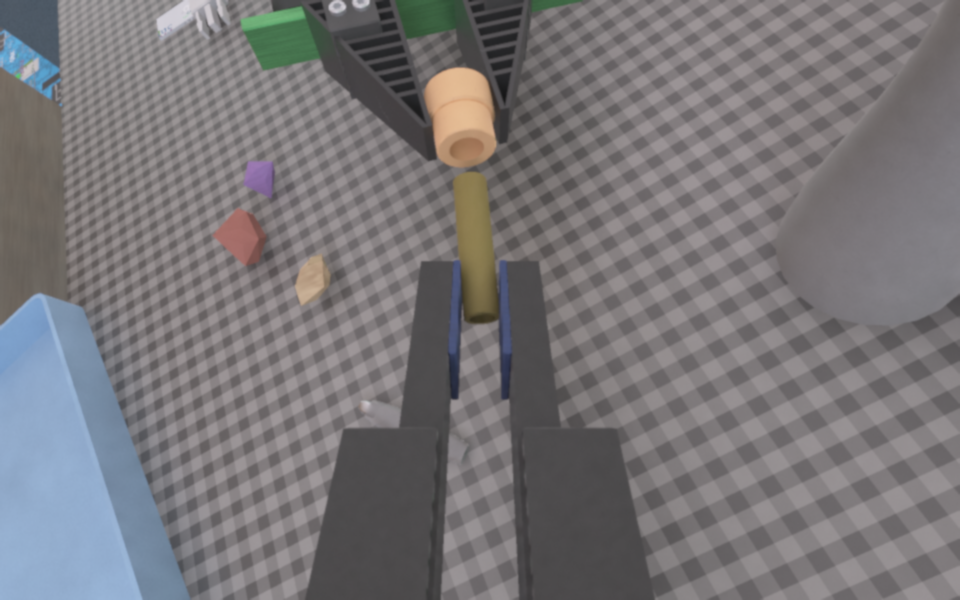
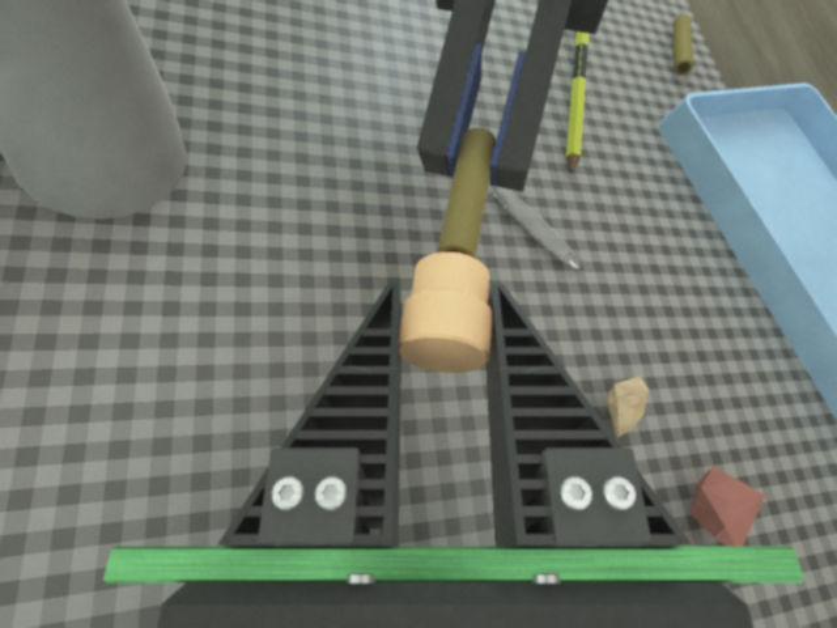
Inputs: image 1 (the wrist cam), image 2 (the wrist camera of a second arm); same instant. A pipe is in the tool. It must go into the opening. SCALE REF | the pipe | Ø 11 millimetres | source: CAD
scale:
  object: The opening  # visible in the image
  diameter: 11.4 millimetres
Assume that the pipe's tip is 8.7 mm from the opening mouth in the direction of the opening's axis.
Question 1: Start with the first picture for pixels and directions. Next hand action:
Tilt the pipe's back end 4 degrees right, pivoting on its tip. Move the pipe 0.9 mm right and 5.5 mm closer to the camera. Then guide it straight in.
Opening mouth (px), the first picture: (466, 149)
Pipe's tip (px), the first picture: (469, 181)
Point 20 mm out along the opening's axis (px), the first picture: (476, 201)
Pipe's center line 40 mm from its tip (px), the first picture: (480, 294)
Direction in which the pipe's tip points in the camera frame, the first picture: [-0.08, -0.93, 0.36]
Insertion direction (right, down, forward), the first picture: [-0.15, -0.91, 0.37]
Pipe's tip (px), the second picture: (455, 257)
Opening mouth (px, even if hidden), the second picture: (452, 272)
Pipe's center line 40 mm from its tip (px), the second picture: (475, 156)
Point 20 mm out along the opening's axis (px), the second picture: (459, 213)
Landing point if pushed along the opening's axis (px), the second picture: (452, 283)
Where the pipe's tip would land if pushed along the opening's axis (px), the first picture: (466, 160)

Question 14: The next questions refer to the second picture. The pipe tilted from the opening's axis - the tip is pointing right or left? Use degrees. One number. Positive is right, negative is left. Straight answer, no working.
-4
